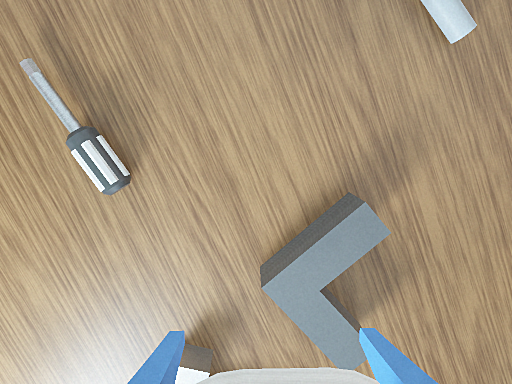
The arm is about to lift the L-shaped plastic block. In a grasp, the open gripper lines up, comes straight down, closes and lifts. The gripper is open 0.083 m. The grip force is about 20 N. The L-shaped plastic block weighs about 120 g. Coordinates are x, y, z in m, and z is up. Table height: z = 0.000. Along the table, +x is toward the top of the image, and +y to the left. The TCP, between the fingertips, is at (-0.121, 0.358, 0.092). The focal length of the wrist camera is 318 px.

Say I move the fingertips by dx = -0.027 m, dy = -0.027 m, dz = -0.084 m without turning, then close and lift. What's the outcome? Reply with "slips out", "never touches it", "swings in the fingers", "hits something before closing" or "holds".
holds

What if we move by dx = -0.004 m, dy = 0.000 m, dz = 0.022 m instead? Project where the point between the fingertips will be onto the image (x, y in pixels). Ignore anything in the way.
(276, 376)

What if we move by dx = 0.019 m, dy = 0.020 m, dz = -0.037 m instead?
(233, 266)

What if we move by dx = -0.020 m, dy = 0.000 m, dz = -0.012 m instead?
(270, 355)

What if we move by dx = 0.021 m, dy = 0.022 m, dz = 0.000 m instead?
(224, 293)

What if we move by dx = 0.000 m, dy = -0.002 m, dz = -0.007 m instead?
(276, 326)

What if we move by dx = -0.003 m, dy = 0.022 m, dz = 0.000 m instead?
(225, 340)

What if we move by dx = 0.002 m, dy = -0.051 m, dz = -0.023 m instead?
(362, 305)

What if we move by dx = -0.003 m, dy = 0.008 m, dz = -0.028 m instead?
(254, 308)
